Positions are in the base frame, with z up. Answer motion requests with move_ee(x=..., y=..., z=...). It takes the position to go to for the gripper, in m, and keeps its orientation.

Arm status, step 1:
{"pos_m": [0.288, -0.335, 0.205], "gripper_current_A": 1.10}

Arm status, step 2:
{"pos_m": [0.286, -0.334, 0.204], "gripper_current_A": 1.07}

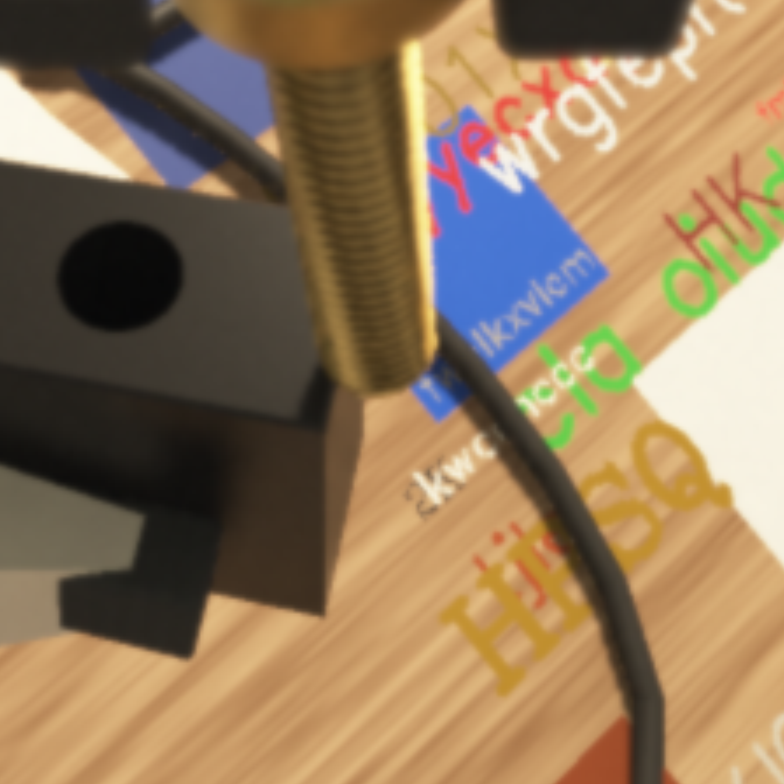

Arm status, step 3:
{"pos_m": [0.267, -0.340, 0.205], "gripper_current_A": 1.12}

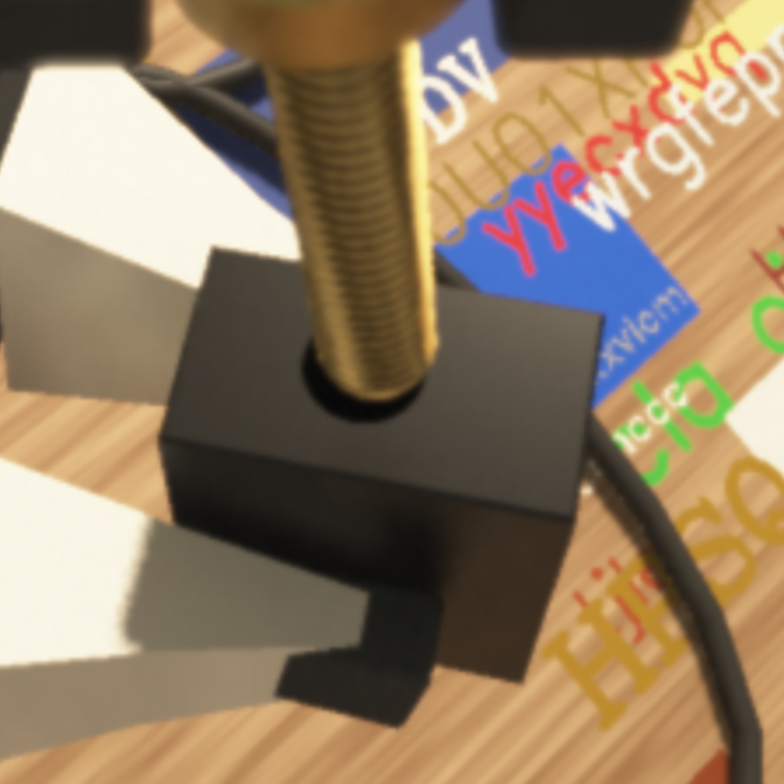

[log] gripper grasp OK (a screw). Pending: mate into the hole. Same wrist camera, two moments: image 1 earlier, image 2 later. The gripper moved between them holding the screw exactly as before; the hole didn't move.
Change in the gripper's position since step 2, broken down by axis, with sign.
[-0.019, -0.006, 0.001]
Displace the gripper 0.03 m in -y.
move_ee(x=0.267, y=-0.370, z=0.205)
